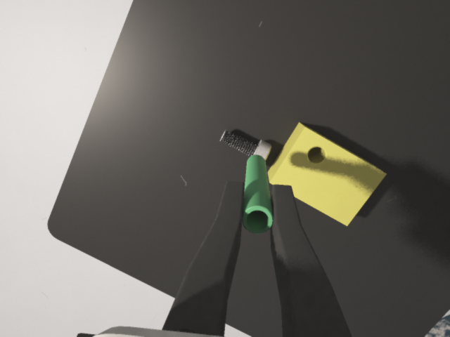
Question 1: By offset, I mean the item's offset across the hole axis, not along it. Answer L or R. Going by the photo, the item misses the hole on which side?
L

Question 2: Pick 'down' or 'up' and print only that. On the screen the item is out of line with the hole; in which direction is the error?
up

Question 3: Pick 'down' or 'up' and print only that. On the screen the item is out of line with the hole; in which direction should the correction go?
down

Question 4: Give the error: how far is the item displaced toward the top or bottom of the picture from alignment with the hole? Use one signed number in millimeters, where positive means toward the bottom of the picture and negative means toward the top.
-3 mm
